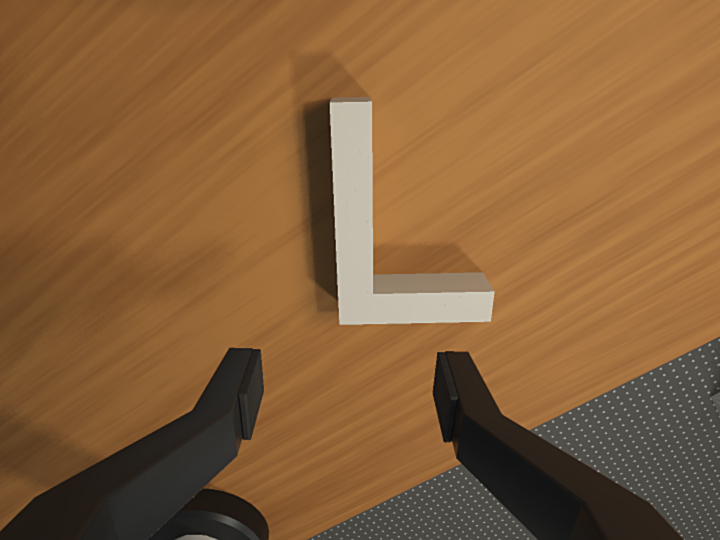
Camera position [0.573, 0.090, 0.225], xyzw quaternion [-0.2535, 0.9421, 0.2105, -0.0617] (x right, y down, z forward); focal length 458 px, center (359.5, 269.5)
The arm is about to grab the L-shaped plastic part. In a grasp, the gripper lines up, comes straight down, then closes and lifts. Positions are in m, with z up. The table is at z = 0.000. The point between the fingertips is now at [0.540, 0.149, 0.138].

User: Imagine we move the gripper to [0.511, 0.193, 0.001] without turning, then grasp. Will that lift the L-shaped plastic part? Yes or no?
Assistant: No

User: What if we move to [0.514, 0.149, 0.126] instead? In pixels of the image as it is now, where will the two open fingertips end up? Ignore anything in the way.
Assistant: [361, 382] and [508, 384]

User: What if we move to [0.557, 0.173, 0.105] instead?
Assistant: [199, 336] and [329, 338]

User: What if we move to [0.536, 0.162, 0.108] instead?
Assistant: [274, 343] and [405, 345]

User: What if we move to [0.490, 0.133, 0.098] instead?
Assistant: [448, 320] and [571, 322]
